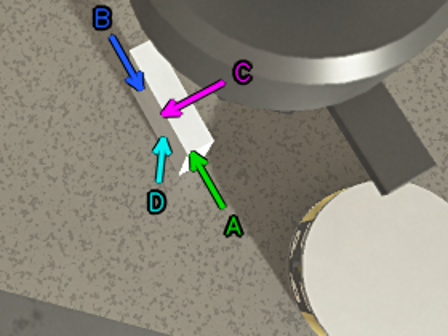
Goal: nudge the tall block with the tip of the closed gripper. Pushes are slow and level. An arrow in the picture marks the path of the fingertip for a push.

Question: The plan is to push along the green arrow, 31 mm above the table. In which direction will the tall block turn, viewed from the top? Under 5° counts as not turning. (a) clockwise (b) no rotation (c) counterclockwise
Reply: b
